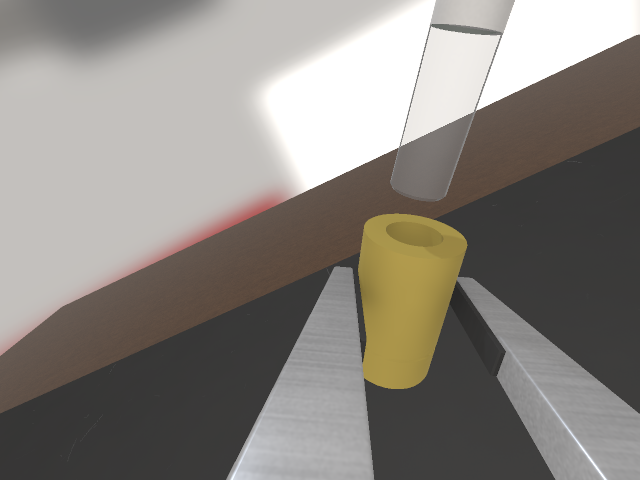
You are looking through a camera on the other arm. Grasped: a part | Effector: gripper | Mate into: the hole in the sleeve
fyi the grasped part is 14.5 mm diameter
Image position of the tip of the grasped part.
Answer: (416, 190)
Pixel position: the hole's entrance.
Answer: (414, 233)
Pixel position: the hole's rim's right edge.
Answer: (443, 239)
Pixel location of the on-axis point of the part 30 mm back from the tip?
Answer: (455, 61)
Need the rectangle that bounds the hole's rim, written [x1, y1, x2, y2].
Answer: [385, 221, 443, 246]
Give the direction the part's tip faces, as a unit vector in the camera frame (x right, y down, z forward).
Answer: [-0.13, 0.85, 0.51]
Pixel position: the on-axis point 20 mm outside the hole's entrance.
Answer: (430, 159)
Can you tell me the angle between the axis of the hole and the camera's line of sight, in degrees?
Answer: 66°
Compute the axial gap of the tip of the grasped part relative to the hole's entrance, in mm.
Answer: 11.0 mm
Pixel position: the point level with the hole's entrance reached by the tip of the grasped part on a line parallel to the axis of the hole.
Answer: (408, 228)
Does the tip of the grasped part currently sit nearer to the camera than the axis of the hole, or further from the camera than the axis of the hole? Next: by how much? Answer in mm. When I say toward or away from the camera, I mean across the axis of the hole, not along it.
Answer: further, 2.4 mm
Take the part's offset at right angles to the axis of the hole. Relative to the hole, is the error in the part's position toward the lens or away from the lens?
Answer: Away from the lens
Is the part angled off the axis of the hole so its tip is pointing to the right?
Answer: no
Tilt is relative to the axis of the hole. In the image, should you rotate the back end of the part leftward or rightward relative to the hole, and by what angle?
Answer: Leftward, 5°
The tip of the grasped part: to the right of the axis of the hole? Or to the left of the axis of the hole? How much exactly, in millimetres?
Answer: left, 1.6 mm
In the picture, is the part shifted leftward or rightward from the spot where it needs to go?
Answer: It's shifted leftward.
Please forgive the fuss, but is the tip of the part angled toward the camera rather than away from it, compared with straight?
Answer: No
